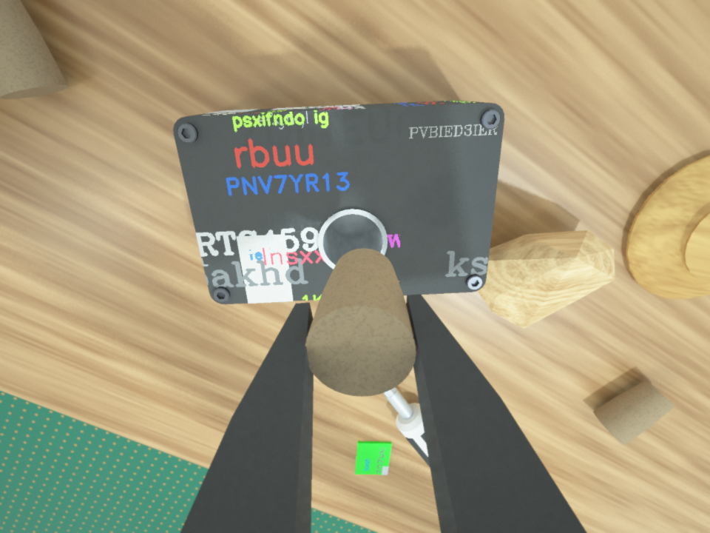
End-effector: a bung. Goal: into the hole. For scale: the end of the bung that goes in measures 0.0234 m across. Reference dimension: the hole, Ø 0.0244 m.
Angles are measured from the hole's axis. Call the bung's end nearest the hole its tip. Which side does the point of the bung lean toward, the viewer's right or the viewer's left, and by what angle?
The viewer's right, 4°
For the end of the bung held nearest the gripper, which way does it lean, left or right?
left
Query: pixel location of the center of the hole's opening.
[352, 243]
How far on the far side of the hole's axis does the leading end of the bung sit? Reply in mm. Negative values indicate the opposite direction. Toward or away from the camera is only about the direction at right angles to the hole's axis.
-2.3
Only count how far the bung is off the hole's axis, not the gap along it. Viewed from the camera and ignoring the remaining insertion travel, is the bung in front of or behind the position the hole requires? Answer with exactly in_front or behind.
in_front
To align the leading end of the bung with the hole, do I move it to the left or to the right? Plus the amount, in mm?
2.8 mm left
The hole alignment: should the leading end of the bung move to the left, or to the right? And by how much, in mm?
2.8 mm left
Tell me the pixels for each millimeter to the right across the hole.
2.5
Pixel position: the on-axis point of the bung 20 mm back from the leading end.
[362, 309]
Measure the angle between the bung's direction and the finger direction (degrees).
21
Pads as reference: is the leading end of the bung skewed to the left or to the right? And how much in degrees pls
4 deg right
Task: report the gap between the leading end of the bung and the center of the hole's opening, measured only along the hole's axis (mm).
36.5
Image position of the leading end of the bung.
[363, 277]
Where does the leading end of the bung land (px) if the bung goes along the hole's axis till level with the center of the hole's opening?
[359, 237]
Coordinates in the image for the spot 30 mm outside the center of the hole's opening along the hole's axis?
[354, 275]
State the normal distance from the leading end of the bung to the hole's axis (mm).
3.6
